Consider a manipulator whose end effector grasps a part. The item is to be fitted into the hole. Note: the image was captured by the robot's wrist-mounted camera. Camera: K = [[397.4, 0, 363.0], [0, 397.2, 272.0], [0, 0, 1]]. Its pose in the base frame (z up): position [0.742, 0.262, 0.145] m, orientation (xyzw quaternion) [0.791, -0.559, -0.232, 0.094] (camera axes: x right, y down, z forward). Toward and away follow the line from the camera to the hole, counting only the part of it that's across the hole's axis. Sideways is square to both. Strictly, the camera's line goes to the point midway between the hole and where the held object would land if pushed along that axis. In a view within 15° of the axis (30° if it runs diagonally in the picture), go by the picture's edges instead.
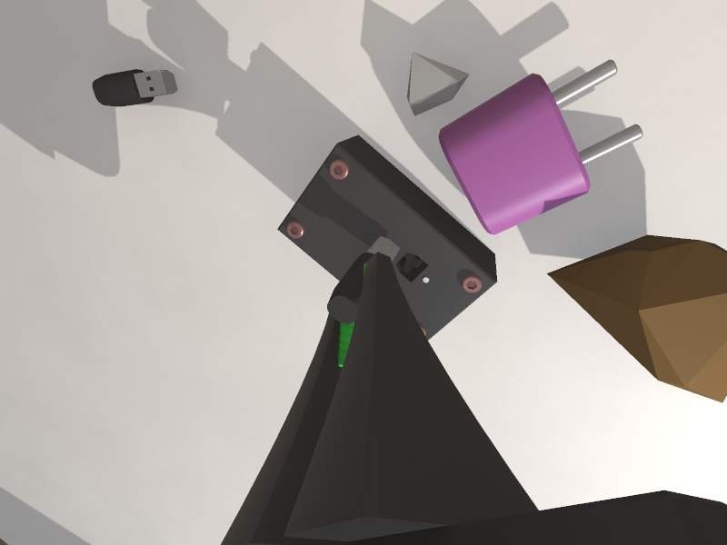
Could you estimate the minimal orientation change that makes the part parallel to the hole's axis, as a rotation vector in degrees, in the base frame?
[4, 13, 0]
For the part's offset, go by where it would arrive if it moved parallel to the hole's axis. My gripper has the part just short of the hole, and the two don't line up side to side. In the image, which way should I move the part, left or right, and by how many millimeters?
Right, 10.2 mm
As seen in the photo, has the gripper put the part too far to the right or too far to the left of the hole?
It has put it too far to the left.
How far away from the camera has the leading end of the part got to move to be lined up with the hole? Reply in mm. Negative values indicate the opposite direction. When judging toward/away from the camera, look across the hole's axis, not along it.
+3.0
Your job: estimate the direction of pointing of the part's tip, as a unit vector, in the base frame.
[0.22, -0.07, -0.97]
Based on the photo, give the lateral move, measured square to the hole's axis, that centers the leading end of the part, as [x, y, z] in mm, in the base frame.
[-4.1, -9.9, 0.0]
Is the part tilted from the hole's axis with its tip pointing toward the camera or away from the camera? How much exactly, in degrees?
Toward, 13.3°
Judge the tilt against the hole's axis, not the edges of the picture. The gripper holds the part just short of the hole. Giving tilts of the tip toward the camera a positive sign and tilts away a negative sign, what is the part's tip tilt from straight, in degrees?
+13.3°
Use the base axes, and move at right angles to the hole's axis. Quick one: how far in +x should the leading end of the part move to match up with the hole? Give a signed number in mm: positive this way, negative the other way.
-4.1
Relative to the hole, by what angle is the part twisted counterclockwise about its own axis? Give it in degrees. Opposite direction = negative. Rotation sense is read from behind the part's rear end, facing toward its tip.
0.0
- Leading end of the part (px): (384, 247)
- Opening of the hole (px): (410, 266)
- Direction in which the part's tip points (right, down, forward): [0.38, -0.56, 0.74]
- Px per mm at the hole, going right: 3.0
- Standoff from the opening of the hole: 2.5 mm
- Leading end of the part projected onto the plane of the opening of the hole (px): (386, 245)
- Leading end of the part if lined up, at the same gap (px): (409, 269)
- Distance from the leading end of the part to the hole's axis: 10.7 mm
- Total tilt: 13.6°
